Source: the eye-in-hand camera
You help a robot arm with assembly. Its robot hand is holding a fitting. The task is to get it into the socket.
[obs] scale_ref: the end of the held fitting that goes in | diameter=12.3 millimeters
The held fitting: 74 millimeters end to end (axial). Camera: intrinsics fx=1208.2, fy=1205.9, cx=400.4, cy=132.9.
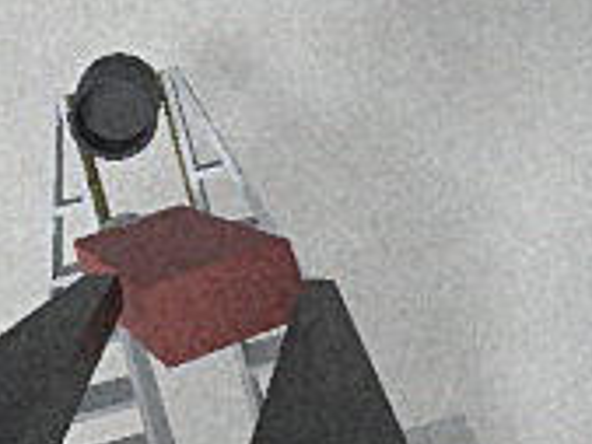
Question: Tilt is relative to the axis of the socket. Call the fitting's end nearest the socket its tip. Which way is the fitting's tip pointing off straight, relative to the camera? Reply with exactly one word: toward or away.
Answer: away

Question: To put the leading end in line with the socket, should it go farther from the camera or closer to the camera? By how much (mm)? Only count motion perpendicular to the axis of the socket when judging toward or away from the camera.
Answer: closer, 20.4 mm

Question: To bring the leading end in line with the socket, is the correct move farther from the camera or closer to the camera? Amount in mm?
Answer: closer, 20.4 mm

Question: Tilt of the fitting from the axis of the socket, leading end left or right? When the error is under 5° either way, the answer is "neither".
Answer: left

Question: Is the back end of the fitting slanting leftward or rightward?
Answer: It slants rightward.

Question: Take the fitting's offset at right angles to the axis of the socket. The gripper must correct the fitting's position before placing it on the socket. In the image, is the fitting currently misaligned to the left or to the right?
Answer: To the right

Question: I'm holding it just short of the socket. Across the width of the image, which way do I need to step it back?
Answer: To the left.
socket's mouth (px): [112, 118]
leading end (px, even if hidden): [127, 244]
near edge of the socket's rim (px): [120, 84]
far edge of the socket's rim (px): [105, 152]
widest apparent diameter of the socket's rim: 75 px
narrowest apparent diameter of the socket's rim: 70 px
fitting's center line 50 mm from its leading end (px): [187, 278]
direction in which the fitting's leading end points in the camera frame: [-0.39, -0.02, 0.92]
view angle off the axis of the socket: 15°
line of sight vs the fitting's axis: 12°

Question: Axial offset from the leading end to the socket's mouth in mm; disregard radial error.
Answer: Hard to tell when looking along the axis: about 6 to 31 mm. A look from the side would settle it.
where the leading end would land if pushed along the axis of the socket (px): [130, 225]
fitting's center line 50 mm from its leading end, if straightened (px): [106, 359]
